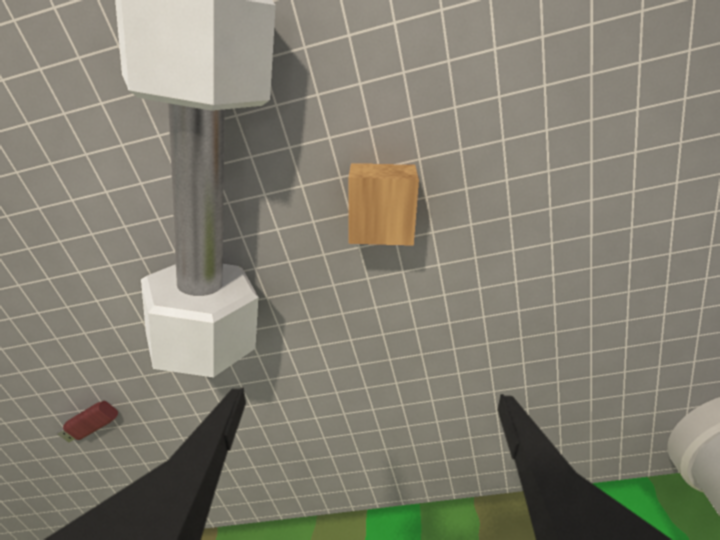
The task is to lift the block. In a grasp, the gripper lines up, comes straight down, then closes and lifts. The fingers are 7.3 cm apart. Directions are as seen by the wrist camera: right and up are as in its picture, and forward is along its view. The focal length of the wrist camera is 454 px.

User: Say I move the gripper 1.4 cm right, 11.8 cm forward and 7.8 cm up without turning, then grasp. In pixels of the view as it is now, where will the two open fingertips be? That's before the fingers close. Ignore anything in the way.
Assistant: (325, 195) and (458, 196)

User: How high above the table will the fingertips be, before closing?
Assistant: 0.3 cm

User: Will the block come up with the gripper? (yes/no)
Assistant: yes

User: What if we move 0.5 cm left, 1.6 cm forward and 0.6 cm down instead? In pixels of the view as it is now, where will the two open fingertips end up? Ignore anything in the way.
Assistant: (241, 399) and (466, 405)

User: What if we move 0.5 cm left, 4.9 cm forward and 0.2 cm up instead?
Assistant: (262, 355) and (447, 359)
